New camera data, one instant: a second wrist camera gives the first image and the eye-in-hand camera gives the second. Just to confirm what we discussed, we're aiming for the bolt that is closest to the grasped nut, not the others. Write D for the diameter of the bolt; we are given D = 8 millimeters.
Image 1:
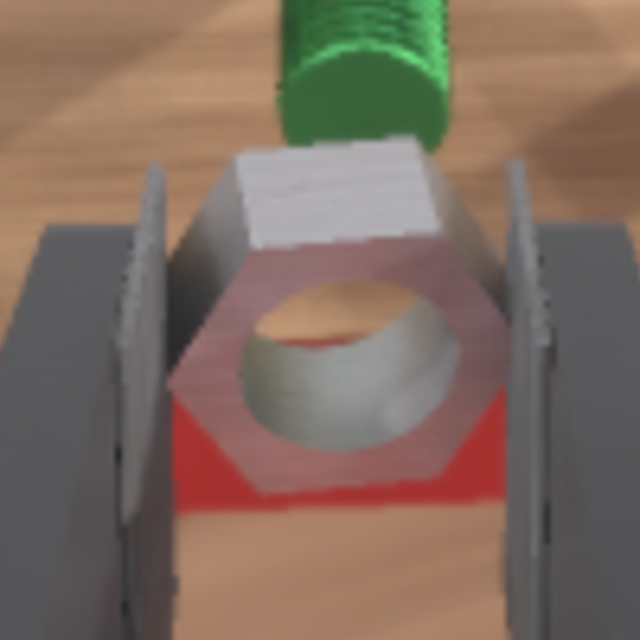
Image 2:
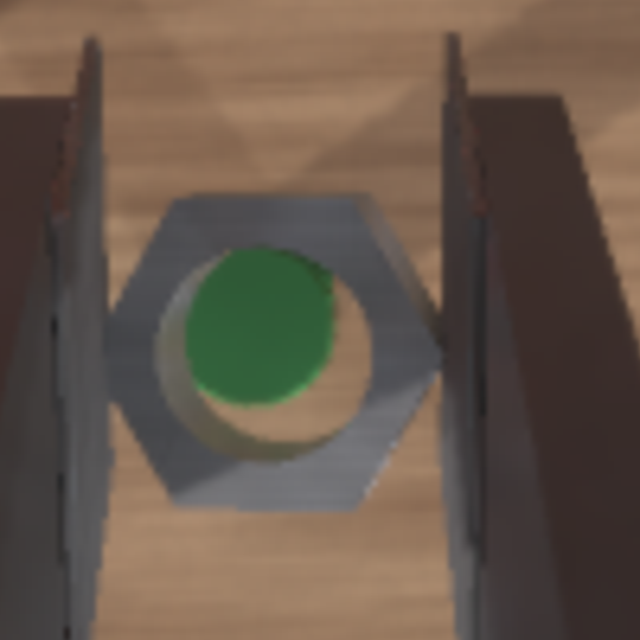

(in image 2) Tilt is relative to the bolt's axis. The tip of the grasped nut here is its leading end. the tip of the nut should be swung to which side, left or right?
left
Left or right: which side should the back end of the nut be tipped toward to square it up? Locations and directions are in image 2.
Right
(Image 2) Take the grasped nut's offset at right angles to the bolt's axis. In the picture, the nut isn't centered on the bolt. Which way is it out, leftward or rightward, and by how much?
Rightward, 2 mm
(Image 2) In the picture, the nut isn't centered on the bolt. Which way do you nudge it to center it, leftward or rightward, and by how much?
Leftward, 2 mm
